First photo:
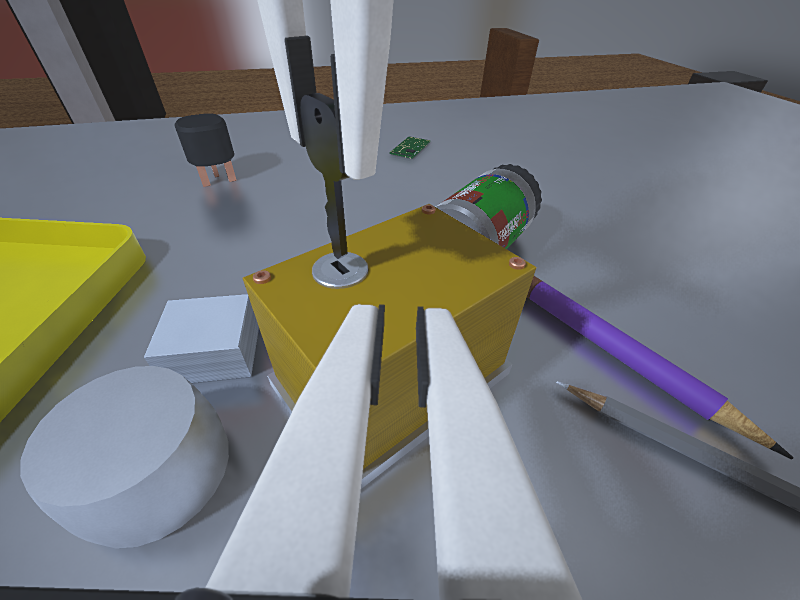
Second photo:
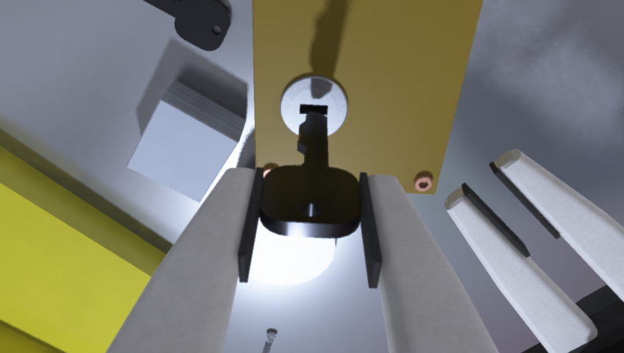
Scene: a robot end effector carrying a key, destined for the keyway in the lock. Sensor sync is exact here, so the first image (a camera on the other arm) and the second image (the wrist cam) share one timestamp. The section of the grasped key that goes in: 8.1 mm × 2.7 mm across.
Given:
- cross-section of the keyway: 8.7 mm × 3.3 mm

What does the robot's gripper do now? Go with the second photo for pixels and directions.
It's lined up and straight, so guide it straight in.
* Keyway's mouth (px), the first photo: (340, 267)
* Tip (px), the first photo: (339, 256)
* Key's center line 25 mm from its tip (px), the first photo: (332, 193)
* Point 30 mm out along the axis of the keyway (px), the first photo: (331, 193)
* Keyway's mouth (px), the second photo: (313, 109)
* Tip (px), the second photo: (313, 115)
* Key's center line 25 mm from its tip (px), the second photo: (311, 158)
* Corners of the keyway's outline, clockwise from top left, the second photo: (299, 103), (328, 105), (327, 115), (299, 113)
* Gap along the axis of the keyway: 0.0050 m
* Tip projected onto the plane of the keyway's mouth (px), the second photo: (313, 108)
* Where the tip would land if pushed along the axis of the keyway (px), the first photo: (340, 267)
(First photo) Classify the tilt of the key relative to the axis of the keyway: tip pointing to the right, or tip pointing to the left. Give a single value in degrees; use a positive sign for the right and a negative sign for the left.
0
